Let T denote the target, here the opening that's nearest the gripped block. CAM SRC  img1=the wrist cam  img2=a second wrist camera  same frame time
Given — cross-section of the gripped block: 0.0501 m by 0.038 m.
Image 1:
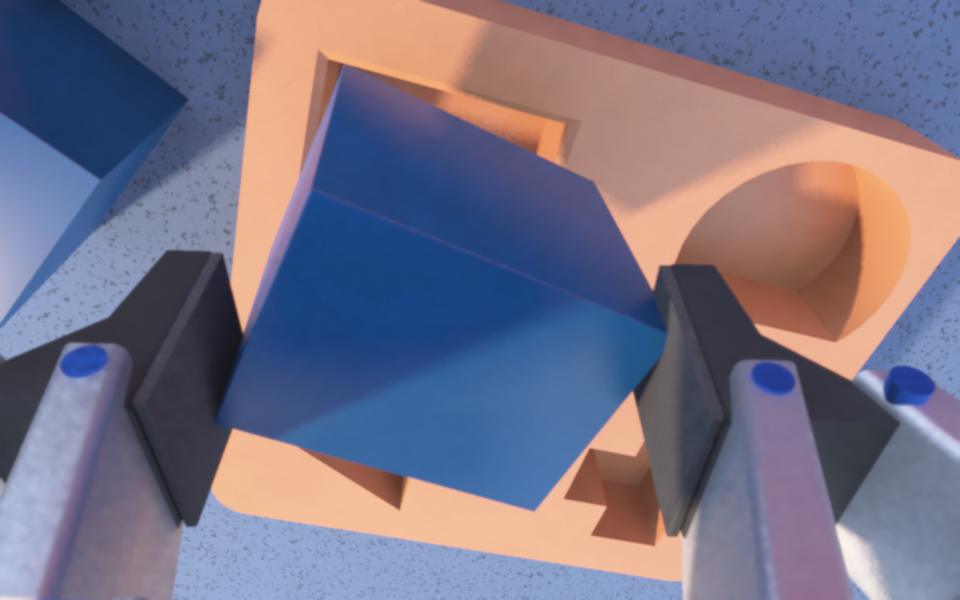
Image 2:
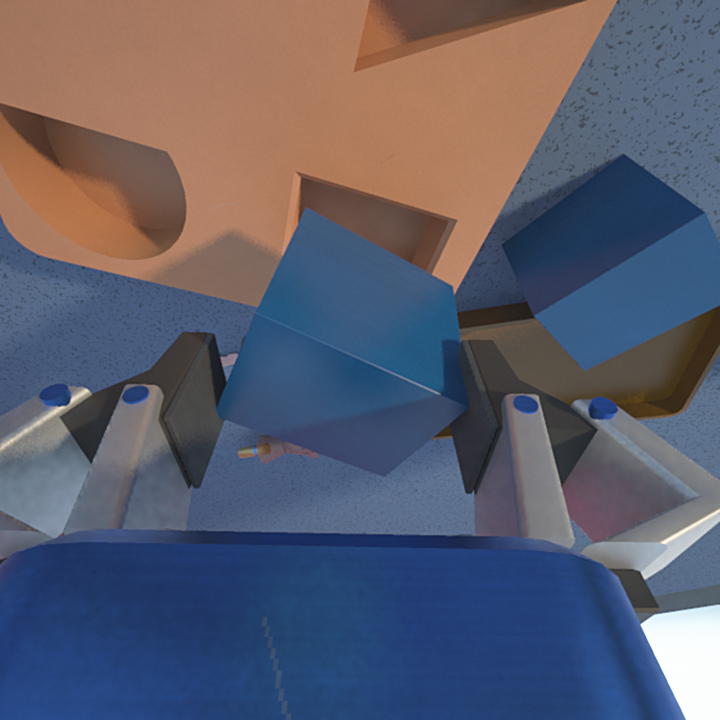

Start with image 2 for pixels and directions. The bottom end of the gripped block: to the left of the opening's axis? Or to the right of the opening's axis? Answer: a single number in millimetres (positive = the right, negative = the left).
-1.2
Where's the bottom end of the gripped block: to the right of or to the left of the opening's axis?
left
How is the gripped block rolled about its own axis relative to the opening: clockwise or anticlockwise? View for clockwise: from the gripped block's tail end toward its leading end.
clockwise
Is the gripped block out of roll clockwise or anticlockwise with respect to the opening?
clockwise
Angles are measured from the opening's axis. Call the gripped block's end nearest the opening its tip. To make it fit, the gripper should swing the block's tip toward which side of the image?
Left
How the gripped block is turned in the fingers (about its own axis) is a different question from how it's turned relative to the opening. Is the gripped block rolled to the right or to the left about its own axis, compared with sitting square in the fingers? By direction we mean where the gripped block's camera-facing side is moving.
right
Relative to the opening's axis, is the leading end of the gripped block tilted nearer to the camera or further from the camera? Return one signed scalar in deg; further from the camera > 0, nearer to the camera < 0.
1
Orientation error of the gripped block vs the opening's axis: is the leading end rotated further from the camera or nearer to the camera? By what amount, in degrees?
1 degree further
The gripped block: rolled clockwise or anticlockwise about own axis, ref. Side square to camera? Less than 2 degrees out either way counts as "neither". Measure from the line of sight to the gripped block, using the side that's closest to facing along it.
clockwise
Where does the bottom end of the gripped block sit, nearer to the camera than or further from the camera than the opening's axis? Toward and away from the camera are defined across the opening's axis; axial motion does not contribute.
further
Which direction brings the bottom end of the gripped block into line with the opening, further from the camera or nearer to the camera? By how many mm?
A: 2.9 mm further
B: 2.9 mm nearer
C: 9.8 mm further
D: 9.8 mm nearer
B
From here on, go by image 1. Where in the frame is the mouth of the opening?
(429, 181)
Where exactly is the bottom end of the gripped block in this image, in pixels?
(432, 212)
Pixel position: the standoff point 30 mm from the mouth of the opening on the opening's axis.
(423, 248)
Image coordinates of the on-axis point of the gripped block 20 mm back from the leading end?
(435, 266)
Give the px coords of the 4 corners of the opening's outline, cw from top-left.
(326, 61), (569, 127), (514, 280), (300, 231)
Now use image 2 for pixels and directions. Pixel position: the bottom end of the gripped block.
(354, 294)
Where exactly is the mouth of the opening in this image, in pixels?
(361, 254)
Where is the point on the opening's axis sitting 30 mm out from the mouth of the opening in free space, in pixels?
(358, 303)
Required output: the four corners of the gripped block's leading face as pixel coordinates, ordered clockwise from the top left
(306, 206), (453, 285), (391, 359), (265, 302)
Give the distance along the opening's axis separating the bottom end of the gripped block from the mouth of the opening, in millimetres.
21.1
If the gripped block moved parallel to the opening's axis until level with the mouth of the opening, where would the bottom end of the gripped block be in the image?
(357, 260)
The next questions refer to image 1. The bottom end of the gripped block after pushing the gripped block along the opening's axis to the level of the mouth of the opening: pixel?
(435, 169)
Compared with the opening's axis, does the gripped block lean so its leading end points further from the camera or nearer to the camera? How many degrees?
0 degrees
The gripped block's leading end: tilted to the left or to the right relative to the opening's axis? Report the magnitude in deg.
4 degrees left
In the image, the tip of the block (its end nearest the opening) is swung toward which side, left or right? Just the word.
left
